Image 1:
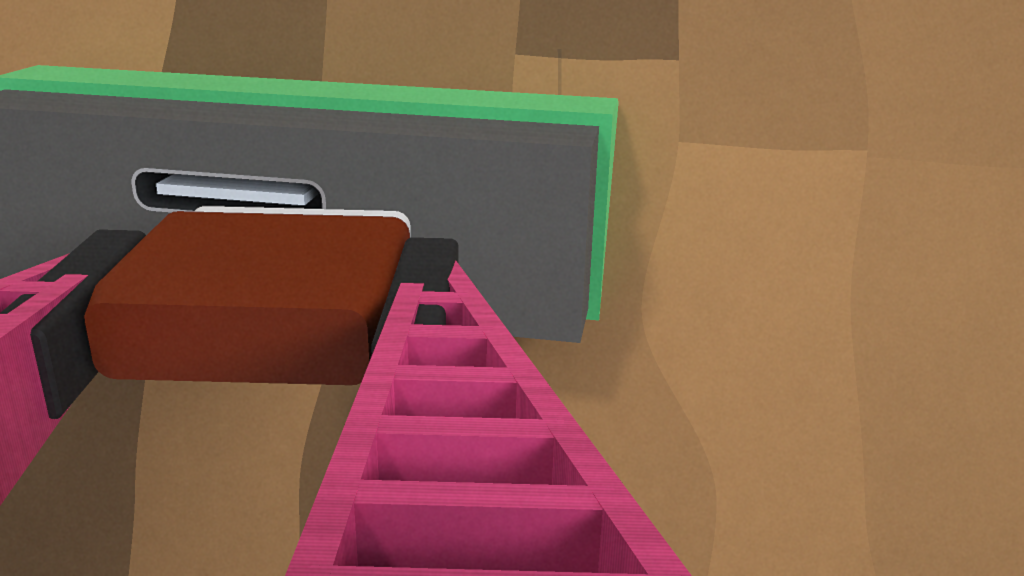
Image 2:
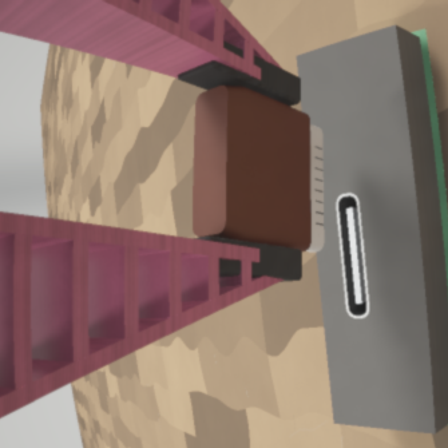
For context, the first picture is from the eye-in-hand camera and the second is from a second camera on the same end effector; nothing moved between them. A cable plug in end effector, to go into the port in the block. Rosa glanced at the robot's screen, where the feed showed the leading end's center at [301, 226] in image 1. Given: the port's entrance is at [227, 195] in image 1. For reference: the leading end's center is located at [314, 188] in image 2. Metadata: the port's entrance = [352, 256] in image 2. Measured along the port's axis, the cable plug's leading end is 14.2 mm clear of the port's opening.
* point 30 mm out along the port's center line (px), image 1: [135, 256]
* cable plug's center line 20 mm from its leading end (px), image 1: [269, 279]
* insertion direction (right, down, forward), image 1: [0.17, -0.39, 0.91]
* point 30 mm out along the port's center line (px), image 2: [286, 264]
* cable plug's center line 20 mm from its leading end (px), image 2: [265, 174]
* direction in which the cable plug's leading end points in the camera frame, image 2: [0.57, -0.01, 0.82]
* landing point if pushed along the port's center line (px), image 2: [343, 189]
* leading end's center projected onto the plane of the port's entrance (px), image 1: [332, 199]
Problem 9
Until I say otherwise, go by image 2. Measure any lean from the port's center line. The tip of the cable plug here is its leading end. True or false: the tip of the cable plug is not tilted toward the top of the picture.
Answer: True
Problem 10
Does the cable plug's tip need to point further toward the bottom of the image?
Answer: No
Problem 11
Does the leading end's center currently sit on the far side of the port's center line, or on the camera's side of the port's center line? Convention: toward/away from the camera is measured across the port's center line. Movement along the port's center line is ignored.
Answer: far side
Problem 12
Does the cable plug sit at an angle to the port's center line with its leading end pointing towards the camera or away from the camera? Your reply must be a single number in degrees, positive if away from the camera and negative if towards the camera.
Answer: 1
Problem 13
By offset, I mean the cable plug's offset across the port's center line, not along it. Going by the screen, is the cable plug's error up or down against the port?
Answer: The error is up on the screen.
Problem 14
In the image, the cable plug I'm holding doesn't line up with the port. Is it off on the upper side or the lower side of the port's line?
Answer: upper
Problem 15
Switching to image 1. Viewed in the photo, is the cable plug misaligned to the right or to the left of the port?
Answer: Right
